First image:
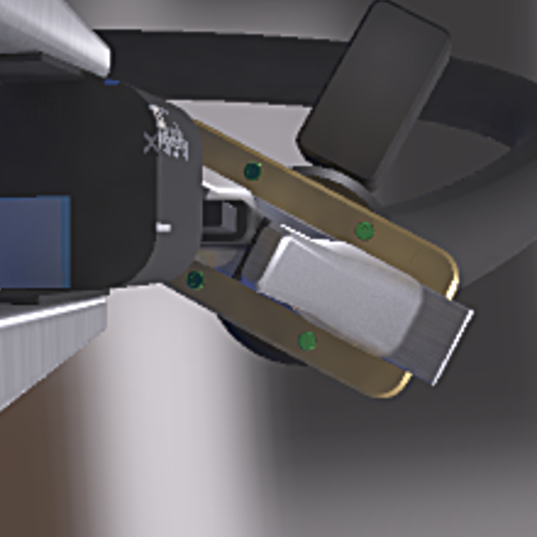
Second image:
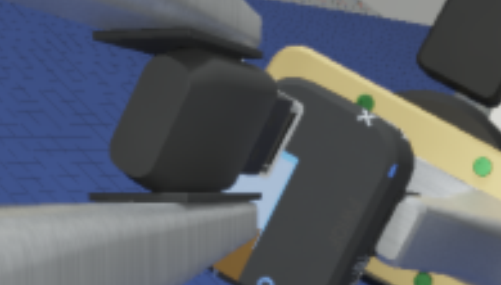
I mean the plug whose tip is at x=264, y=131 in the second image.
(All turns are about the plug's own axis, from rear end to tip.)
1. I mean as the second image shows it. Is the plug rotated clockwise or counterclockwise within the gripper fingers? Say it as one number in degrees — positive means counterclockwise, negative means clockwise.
-28

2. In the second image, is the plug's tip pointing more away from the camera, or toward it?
Away

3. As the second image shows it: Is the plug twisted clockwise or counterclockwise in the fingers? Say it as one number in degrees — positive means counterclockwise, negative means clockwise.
-28
